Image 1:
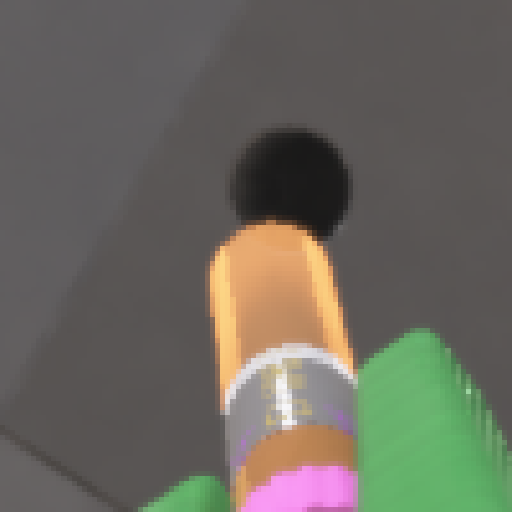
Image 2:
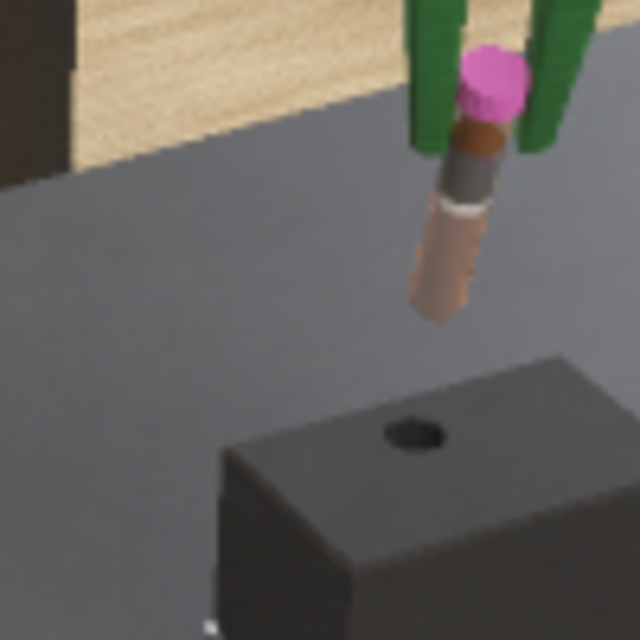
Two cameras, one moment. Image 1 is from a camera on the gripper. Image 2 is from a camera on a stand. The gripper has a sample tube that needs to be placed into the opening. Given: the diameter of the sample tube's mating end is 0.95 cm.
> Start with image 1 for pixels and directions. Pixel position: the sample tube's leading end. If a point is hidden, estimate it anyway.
x=270, y=277
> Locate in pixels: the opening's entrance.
x=289, y=190
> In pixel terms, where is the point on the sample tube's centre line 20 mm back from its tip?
x=286, y=368
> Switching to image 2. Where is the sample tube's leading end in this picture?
x=434, y=303
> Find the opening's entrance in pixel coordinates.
x=415, y=434
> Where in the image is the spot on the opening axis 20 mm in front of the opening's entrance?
x=423, y=339
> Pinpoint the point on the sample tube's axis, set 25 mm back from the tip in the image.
x=459, y=207
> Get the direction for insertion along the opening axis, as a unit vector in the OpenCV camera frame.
[-0.03, 0.79, 0.61]
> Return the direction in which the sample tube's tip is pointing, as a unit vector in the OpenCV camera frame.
[-0.10, 0.54, 0.84]
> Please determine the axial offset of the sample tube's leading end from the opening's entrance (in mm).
31
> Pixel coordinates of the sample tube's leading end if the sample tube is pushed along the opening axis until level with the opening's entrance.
x=420, y=454
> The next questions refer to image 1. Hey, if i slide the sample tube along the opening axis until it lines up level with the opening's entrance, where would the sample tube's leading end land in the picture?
x=332, y=252
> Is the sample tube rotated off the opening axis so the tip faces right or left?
left
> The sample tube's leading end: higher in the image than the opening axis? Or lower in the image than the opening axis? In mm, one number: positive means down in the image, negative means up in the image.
6
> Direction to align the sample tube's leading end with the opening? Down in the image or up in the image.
up
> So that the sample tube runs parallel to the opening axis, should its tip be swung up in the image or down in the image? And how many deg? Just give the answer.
15° down
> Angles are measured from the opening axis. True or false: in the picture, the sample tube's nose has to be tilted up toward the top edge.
False
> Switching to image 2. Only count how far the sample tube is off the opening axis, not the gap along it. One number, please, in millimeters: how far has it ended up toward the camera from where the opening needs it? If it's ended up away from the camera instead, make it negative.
+7 mm
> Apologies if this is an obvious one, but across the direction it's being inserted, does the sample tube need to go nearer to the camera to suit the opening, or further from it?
further
